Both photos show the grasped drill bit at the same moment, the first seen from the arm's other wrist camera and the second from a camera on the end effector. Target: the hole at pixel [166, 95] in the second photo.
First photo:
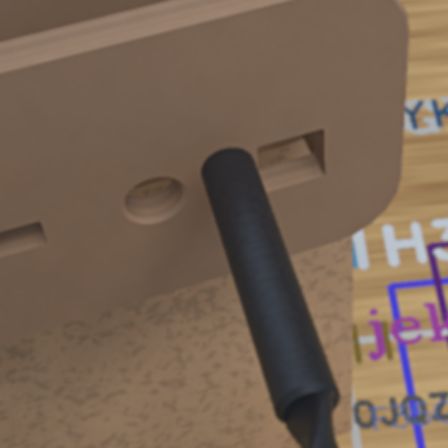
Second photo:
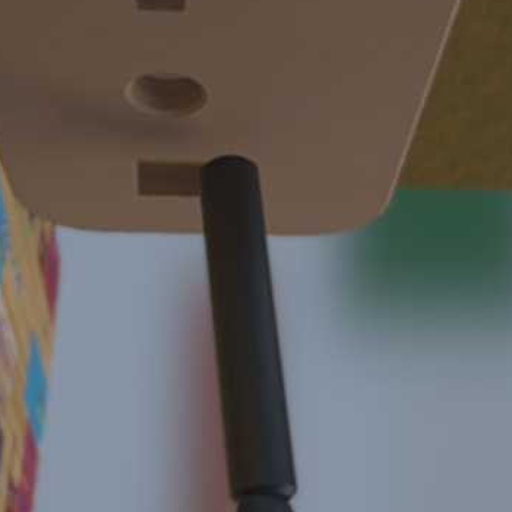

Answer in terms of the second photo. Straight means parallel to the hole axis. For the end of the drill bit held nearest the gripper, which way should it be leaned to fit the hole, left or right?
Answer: left
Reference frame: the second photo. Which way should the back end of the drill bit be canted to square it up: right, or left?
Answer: It should be canted left.
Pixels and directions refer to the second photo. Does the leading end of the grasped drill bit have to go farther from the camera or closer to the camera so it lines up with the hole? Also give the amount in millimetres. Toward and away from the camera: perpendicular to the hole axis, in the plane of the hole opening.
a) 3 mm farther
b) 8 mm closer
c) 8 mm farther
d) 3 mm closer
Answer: b
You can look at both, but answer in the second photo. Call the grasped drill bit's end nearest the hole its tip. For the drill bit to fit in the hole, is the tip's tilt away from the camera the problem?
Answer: Yes
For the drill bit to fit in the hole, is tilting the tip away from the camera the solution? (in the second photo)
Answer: No
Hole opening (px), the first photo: [155, 200]
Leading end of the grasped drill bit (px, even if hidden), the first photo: [226, 165]
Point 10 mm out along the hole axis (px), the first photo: [179, 267]
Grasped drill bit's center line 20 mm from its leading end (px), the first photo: [272, 298]
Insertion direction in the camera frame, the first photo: [-0.35, -0.71, 0.61]
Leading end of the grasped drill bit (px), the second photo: [227, 168]
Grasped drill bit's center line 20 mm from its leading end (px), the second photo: [248, 356]
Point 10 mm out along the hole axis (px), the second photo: [162, 194]
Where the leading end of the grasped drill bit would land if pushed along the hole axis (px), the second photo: [228, 140]
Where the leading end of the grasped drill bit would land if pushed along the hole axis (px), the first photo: [218, 146]
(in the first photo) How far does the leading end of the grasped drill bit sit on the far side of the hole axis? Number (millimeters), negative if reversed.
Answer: -5
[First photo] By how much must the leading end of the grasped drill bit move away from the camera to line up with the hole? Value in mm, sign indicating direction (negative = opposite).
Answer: 5
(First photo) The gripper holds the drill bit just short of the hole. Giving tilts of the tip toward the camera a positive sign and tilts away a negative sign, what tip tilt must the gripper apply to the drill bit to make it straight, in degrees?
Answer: +7°
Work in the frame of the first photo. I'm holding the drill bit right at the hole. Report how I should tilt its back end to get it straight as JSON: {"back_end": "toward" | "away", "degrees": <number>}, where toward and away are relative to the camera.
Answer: {"back_end": "away", "degrees": 7}
